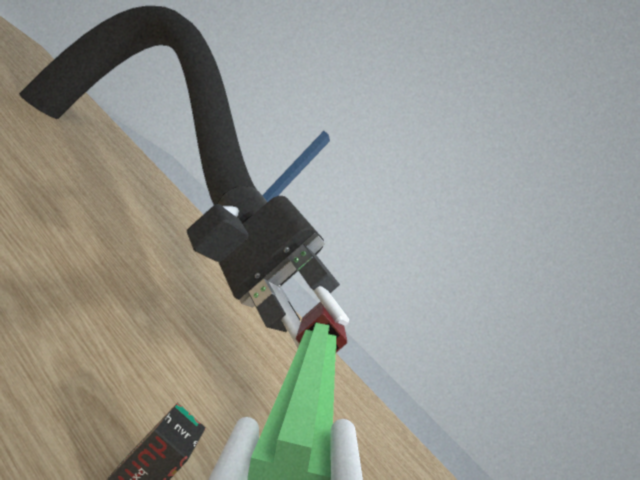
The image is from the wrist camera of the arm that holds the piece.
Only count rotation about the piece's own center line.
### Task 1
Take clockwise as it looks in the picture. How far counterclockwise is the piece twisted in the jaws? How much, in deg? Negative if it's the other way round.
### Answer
-10
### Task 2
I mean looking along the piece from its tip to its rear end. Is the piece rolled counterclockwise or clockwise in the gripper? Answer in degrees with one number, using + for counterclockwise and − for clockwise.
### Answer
+10
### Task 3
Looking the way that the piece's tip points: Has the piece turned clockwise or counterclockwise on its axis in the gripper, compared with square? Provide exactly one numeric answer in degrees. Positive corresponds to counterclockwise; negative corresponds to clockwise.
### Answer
-10
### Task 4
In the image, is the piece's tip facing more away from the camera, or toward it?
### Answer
Away
